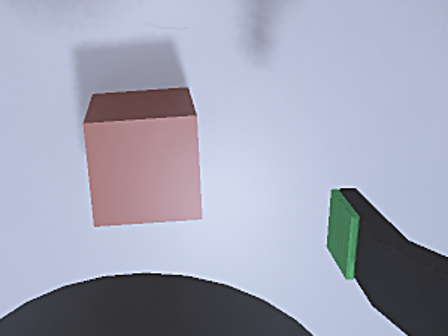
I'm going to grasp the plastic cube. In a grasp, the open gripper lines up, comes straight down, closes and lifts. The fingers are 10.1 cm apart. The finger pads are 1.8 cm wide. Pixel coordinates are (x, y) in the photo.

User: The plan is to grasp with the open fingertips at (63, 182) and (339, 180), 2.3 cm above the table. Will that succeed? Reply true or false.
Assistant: true
